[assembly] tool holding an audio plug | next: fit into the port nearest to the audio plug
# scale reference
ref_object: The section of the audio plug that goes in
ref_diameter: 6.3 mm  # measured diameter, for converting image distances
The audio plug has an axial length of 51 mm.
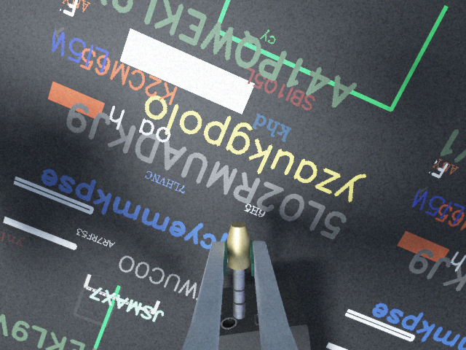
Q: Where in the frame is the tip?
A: [239, 316]

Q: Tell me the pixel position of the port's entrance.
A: [228, 323]

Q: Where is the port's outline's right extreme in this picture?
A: [235, 321]

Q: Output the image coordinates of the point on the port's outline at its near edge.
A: [229, 327]

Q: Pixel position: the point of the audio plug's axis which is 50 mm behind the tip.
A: [238, 226]

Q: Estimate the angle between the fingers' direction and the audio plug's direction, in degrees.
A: 90 deg

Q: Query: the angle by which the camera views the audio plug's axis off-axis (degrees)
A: 52 deg

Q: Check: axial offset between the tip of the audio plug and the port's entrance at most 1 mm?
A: No

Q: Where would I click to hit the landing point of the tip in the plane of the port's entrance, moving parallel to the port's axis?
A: [240, 323]

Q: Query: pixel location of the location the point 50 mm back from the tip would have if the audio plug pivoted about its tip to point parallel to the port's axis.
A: [222, 227]

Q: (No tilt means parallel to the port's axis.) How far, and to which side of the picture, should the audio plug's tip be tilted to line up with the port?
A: 9° to the right

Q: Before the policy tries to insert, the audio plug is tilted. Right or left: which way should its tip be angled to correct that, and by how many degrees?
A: Right, 9 degrees

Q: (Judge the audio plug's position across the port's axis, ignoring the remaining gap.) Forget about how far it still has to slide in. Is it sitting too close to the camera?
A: Yes

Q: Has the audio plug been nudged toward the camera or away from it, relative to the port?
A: Toward it

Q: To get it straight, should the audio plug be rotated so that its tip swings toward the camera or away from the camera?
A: Toward the camera

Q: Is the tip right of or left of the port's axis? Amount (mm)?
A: Right, 6.1 mm

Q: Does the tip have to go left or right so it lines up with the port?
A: Left
